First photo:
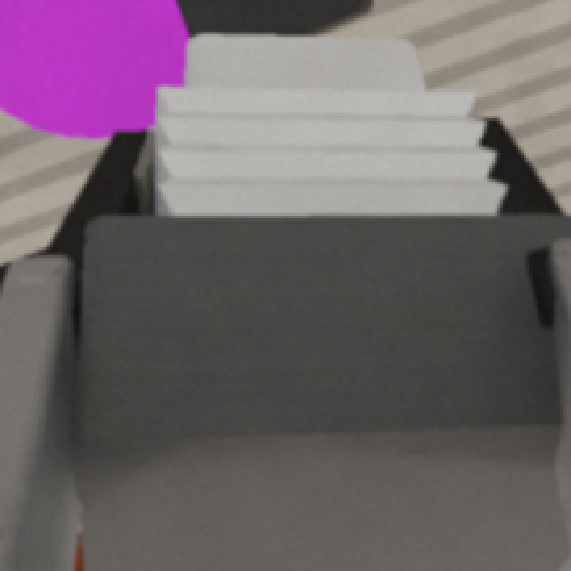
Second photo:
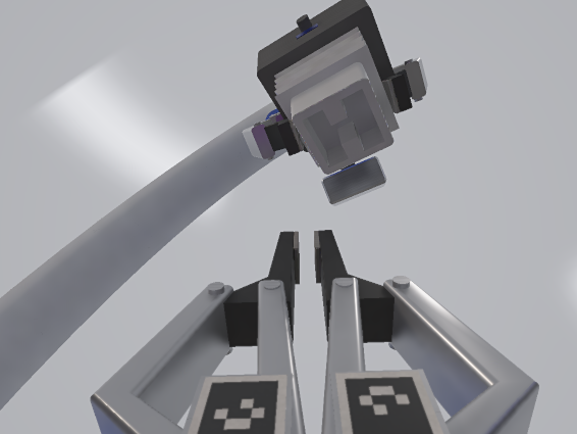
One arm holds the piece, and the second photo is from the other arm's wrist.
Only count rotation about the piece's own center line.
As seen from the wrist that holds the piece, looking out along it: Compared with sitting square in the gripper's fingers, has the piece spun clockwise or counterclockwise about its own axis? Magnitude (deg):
8.7° clockwise
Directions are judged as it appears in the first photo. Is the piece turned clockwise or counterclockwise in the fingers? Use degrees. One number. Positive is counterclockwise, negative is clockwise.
-8.7
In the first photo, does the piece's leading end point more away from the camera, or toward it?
away
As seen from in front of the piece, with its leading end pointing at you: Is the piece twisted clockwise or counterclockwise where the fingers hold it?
counterclockwise
